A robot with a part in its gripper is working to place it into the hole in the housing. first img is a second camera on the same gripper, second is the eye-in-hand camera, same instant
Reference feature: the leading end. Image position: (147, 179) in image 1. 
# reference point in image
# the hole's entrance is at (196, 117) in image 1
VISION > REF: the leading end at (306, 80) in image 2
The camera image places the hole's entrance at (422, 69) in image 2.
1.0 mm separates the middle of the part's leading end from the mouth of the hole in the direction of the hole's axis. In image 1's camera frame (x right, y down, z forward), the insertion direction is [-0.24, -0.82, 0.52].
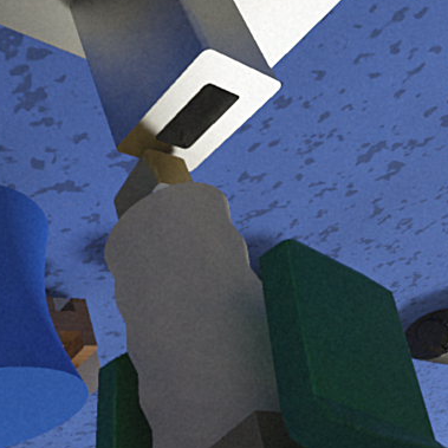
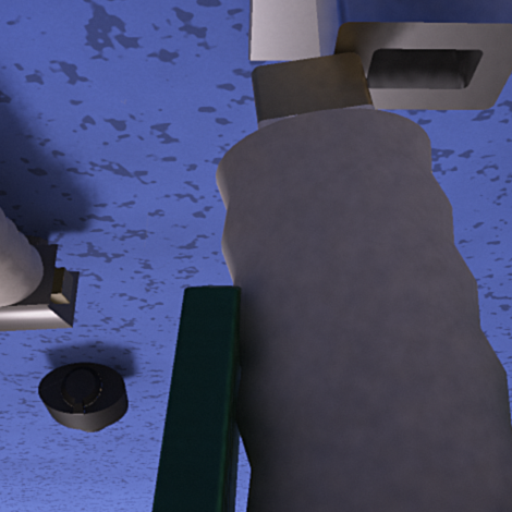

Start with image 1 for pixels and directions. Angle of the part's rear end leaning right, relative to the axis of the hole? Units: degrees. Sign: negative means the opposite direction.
0
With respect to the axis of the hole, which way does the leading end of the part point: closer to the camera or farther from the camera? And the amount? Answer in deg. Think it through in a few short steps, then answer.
If it were straight, the part would be seen about 55° from end-on
It's seen about 46° from end-on
Its rear end leans 55 - 46 = 9° closer to the camera, so its leading end points farther from the camera
Answer: Farther, 9°
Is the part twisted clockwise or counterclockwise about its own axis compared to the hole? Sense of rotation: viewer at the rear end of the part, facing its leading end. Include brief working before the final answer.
Across its leading end, its midline runs from (129, 174) to (165, 183)
Matched to the hole, that would run from (130, 172) to (163, 185)
So it's rolled about 8° counterclockwise
Answer: Counterclockwise
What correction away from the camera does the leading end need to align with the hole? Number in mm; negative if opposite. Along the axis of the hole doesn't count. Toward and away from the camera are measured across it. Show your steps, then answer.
Image 1: leading end at (147, 179), hole at (196, 117)
Image 2: leading end at (306, 80), hole at (422, 69)
Let g be the gap along the axis, d the offset away from image 1's camera, and s the offset to the right in image 1
s ≈ -9.5 mm
In image 1 it looks 5.1 mm out along the axis: 0.78 g + 0.62 d + 0.04 s = 5.1
In image 2 it looks -11.8 mm across the axis (right is positive): -0.81 d + 0.59 s = -11.8
Solving: g = 0.9 mm, d = 7.6 mm
Answer: -7.6
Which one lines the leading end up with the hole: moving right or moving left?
Right
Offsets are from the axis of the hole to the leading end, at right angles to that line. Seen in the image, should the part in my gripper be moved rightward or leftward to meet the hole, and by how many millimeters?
Rightward, 9.5 mm
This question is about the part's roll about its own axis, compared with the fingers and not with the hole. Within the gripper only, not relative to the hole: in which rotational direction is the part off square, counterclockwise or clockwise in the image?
Counterclockwise
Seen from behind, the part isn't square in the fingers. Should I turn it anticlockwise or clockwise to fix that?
clockwise
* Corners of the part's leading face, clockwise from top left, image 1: (146, 147), (183, 158), (148, 207), (112, 199)
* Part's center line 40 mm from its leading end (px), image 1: (231, 432)
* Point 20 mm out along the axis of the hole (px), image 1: (249, 238)
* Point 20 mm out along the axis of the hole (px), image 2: (453, 247)
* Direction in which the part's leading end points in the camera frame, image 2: [-0.12, -0.76, 0.64]
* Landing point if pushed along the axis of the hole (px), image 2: (306, 72)
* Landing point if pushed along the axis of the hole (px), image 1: (145, 174)
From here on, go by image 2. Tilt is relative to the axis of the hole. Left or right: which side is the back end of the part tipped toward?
Right
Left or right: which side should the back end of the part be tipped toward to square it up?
Left
